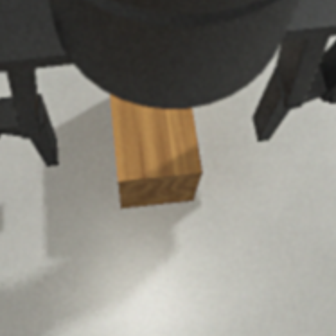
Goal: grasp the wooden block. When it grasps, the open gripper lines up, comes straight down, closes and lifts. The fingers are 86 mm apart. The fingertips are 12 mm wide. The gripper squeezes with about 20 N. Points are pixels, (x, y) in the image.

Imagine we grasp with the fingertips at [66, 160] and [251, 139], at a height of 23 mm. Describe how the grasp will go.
It's held firmly, and lifts cleanly.
